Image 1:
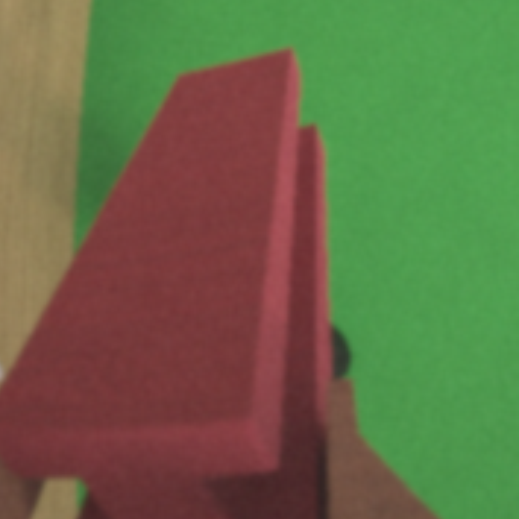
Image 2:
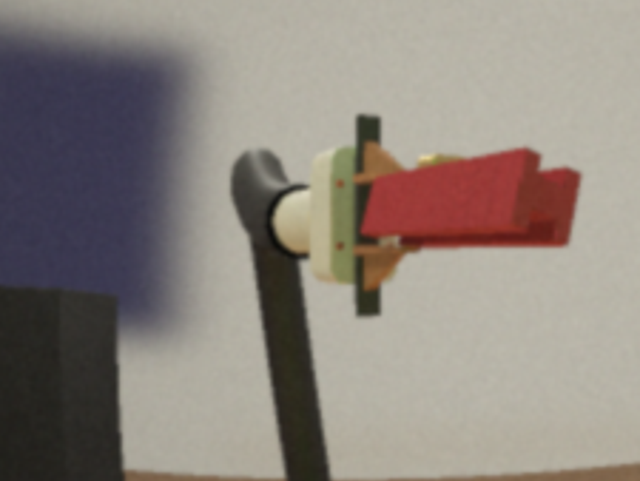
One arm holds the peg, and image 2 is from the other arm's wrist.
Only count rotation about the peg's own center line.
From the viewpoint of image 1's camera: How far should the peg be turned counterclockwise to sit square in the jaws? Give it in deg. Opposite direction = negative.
-15
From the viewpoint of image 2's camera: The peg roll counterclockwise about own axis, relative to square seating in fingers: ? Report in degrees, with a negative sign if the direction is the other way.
-15
